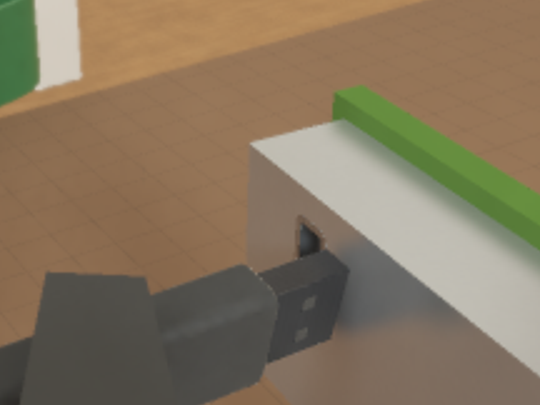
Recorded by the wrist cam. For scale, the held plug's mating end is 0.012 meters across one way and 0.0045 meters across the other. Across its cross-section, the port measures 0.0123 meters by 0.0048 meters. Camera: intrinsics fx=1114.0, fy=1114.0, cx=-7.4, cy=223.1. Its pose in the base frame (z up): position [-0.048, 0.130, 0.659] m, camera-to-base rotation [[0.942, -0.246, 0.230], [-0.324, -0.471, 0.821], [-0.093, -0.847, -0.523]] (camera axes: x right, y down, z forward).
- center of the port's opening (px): (308,270)
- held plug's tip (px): (329,294)
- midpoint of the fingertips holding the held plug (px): (87,361)
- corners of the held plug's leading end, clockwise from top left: (327,247), (351,268), (331,340), (309,318)
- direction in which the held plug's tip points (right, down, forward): [0.90, -0.27, 0.35]
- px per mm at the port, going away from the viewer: 3.7
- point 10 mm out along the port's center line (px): (240,290)
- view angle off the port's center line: 62.1°
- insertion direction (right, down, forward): [0.94, -0.25, 0.23]
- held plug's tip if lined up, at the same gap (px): (304,271)
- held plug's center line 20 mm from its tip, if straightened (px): (185,337)
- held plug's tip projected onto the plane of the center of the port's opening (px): (334,292)

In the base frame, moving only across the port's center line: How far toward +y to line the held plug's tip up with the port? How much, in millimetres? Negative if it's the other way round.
5.8

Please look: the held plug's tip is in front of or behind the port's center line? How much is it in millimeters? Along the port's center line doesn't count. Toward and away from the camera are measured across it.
in front, 4.5 mm

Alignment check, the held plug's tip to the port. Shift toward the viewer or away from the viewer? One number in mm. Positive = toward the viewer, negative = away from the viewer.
-4.5

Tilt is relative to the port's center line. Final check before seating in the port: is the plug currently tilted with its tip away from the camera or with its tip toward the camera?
It is tilted with its tip 7.0° away from the camera.

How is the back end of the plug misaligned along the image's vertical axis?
Tilted down

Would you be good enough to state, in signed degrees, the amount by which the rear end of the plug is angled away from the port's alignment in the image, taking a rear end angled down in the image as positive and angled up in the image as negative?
+3.0°

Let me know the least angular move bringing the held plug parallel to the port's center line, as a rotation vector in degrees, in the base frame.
[0, -2, -7]

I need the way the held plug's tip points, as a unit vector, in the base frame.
[0.99, 0.13, -0.04]

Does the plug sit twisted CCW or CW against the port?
It sits twisted 8.7° CW.

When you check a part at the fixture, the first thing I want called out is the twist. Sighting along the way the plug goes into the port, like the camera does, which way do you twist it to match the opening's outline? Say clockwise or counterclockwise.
counterclockwise
